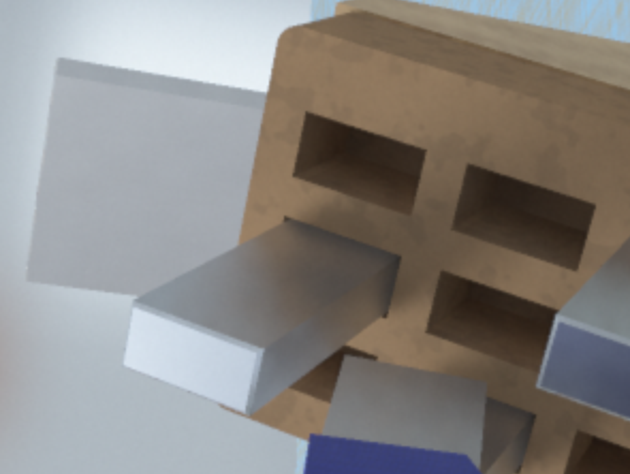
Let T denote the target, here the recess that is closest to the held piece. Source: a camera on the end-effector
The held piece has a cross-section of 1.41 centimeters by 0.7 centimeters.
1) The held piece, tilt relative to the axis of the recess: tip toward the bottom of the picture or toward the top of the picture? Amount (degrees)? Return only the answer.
Up, 6°

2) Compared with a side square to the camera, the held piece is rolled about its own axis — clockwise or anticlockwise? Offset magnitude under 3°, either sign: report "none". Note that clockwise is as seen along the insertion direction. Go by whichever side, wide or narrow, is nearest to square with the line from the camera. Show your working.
Across its tip, its midline runs from [344, 385] to [476, 410]
Square to the camera, that would run from [344, 385] to [476, 410]
So it's rolled about 0°
So: none

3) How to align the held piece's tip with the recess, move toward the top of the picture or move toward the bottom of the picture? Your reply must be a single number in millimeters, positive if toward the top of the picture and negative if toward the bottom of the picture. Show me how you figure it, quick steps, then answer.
Tip at [410, 397], recess at [494, 322]
Gap along the axis ≈ 23.4 mm
Pushed straight in, it lands at [482, 330]
Its miss has a component of 8.9 px toward the bottom of the picture
Scale that way ≈ 8.48 px/mm
Offset = 8.9 / 8.48 = 1.0 mm
So: 1.0

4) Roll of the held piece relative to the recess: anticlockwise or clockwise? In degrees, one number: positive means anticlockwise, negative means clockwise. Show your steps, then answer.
Across its tip, its midline runs from [344, 385] to [476, 410]
Matched to the recess, that would run from [345, 382] to [475, 413]
So it's rolled about 3° anticlockwise
So: 3

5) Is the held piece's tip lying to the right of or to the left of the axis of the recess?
Left
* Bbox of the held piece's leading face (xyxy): [339, 357, 482, 437]
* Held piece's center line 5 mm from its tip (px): [405, 421]
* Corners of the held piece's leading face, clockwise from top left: [349, 357], [482, 383], [470, 437], [339, 412]
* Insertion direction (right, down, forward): [0.36, -0.28, 0.89]
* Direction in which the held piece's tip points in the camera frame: [0.10, -0.40, 0.91]
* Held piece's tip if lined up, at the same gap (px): [422, 389]
